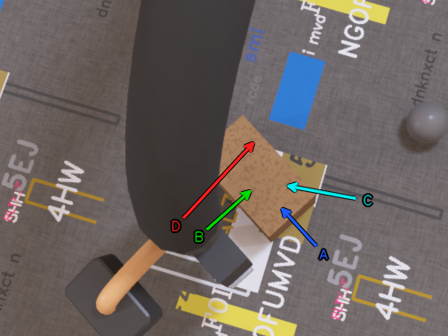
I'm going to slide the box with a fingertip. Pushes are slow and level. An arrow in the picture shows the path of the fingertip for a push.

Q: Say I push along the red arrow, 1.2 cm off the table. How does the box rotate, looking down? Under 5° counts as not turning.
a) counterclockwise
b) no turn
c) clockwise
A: c
